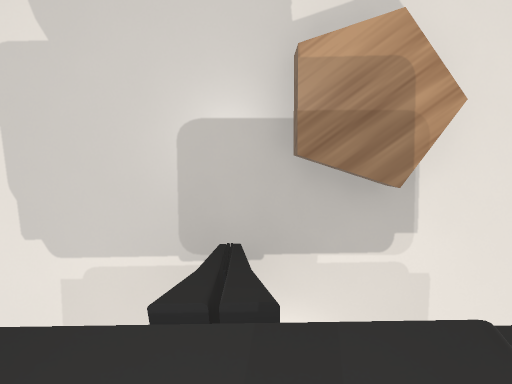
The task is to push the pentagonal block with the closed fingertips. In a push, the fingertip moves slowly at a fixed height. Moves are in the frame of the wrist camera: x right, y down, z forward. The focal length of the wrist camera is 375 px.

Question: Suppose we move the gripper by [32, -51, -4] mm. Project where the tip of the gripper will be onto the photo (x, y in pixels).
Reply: [334, 94]

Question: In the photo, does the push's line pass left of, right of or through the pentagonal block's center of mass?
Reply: Left of it

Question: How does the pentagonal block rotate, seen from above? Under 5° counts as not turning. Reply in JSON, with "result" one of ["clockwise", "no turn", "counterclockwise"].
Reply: {"result": "clockwise"}

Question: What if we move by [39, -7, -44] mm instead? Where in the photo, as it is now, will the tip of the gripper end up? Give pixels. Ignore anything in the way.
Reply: [411, 258]
